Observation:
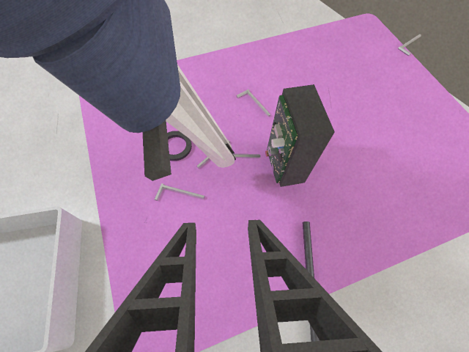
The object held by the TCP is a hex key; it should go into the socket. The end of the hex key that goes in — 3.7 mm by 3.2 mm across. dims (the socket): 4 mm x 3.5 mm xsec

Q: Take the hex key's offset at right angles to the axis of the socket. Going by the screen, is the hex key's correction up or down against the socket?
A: The correction is up on the screen.

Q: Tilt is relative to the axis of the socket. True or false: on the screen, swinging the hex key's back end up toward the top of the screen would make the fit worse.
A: True

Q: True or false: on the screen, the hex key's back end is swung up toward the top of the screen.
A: True

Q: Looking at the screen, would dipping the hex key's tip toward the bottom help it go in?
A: No
